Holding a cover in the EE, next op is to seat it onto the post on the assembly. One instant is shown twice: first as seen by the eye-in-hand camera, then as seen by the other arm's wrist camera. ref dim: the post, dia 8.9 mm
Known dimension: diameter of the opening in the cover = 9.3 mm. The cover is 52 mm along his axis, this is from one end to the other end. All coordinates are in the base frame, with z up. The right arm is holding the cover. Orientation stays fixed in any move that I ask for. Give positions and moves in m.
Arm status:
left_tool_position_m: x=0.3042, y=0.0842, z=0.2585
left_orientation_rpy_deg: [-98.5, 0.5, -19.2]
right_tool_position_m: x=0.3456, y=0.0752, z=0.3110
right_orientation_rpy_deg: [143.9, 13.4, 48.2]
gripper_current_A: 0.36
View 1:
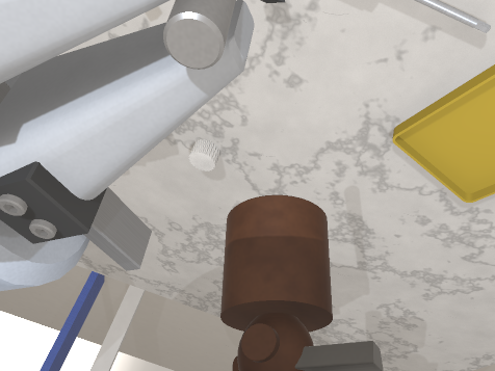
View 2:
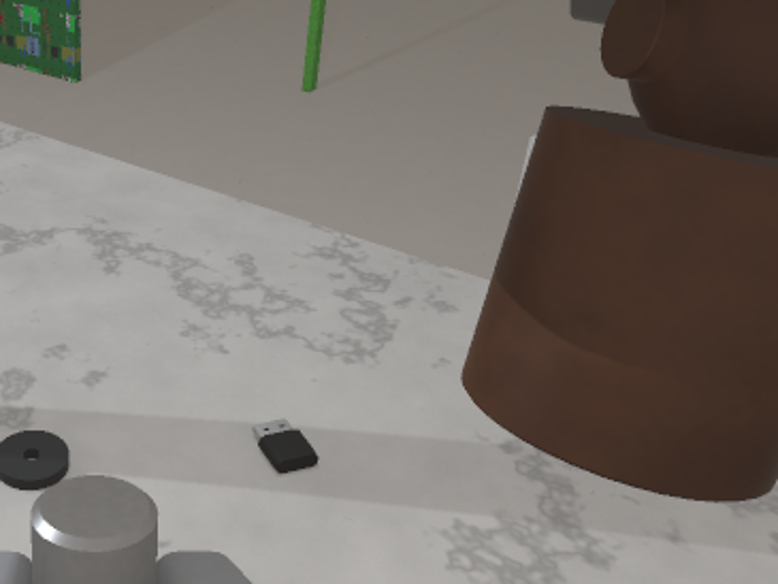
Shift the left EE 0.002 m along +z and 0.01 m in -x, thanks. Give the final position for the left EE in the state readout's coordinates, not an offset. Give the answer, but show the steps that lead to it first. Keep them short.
Now at x=0.3042, y=0.0842, z=0.2585
Move by x=-0.0100, y=0.0000, z=0.0020
x: 0.3042 - 0.0100 = 0.2942
y: 0.0842 + 0.0000 = 0.0842
z: 0.2585 + 0.0020 = 0.2605
=> x=0.2942, y=0.0842, z=0.2605
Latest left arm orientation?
[-98.5, 0.5, -19.2]
